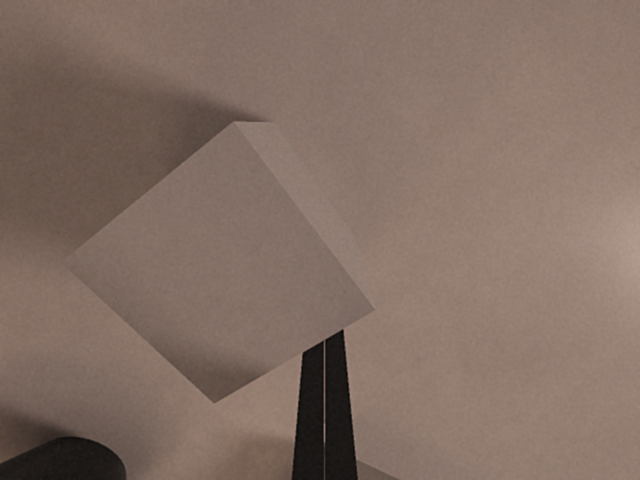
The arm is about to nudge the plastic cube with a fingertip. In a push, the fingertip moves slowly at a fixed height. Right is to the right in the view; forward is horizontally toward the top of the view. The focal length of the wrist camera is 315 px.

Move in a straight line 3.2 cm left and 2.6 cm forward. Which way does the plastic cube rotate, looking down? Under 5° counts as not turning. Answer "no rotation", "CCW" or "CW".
CW

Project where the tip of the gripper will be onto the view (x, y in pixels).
(248, 284)

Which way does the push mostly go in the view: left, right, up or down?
left

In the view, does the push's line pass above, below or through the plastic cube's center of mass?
Below it

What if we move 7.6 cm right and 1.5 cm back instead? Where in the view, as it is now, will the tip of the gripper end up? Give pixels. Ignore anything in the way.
(488, 366)

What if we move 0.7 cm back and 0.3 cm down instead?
(323, 345)

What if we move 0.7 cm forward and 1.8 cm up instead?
(324, 351)

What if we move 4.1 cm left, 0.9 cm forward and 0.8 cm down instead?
(235, 308)
